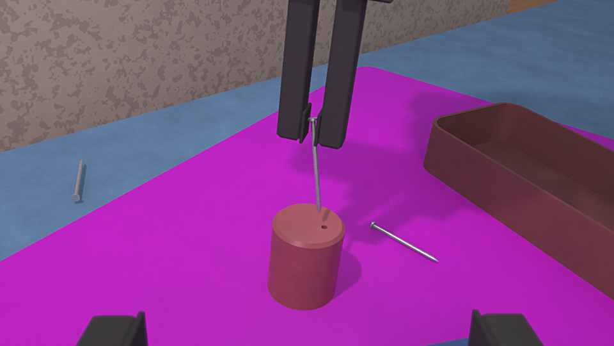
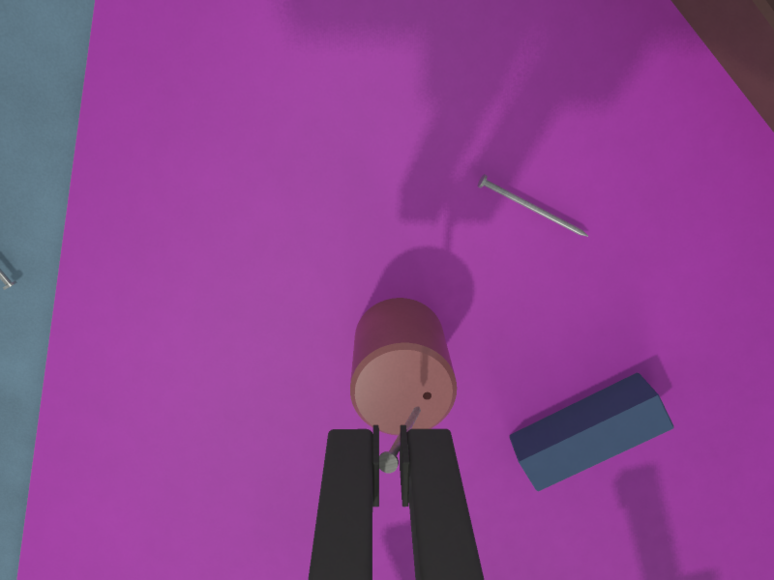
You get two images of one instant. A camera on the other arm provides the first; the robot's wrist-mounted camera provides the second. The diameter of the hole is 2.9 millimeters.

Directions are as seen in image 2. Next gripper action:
Swing the grasped nail's rear end 11° right and 18° away from the camera, pivoting on its leading end. Move the grasped nail 3.1 mm right and 0.7 mm away from the camera. Then guide it straight in.

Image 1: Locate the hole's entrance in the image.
(324, 227)

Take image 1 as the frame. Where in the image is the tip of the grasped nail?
(319, 213)

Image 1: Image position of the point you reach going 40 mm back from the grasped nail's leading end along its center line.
(313, 129)

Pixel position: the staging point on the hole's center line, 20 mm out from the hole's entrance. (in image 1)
(329, 192)

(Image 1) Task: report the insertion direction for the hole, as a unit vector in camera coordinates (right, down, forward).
[-0.10, 0.85, 0.52]

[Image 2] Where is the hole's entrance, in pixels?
(427, 395)

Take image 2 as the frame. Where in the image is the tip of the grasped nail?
(418, 407)

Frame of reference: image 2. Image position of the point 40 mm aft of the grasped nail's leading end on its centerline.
(392, 454)

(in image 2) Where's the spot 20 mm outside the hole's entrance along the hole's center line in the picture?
(432, 432)

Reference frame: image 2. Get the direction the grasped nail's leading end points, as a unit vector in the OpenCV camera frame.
[0.22, -0.08, 0.97]

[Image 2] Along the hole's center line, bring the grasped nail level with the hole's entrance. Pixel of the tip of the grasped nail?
(417, 395)

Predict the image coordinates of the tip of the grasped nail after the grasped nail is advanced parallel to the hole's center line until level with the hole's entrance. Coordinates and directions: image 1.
(317, 225)
